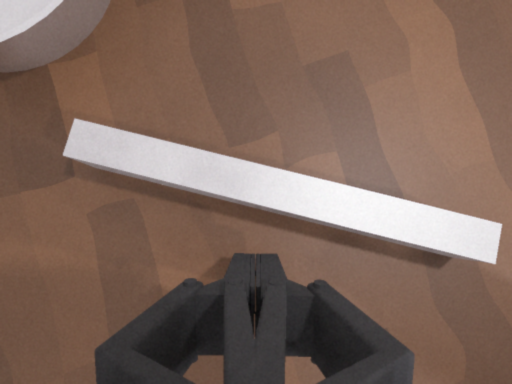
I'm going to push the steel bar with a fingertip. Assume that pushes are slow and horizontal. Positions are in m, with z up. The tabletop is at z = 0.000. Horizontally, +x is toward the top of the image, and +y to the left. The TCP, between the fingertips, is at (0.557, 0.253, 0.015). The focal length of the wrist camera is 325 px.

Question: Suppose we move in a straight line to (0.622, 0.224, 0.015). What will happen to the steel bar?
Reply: It slides, and turns counterclockwise by about 15° (seen from above).
